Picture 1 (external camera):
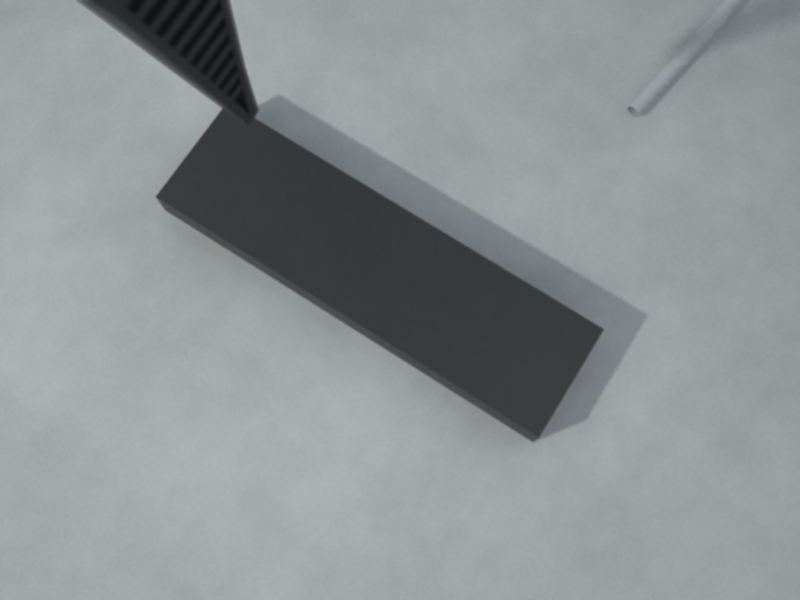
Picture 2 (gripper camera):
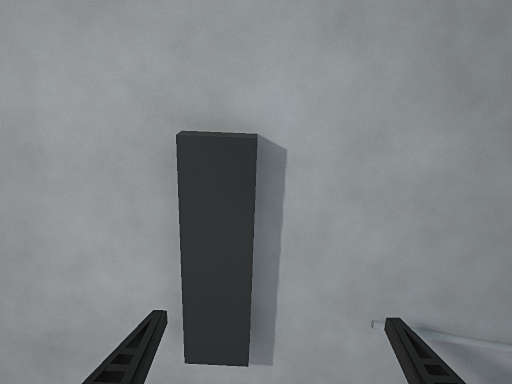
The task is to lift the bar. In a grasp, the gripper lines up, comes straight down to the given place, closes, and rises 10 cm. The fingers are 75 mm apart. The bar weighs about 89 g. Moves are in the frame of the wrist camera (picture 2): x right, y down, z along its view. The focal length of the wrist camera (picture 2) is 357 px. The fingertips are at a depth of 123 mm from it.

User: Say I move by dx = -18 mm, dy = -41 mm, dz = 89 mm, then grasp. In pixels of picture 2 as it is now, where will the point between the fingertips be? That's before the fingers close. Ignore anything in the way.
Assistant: (236, 197)

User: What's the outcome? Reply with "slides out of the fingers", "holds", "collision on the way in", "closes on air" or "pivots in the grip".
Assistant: holds

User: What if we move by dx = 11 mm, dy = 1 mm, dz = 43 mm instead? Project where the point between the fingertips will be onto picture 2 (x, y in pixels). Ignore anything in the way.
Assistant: (293, 288)

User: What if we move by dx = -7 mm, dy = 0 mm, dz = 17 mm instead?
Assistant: (254, 304)

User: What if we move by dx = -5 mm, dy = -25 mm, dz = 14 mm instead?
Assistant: (259, 242)

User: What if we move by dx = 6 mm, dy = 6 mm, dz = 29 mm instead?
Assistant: (285, 308)

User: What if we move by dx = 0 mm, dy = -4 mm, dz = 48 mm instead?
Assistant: (269, 274)

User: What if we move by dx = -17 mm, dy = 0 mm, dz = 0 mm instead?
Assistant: (225, 319)

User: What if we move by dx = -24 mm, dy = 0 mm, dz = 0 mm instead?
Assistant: (205, 319)
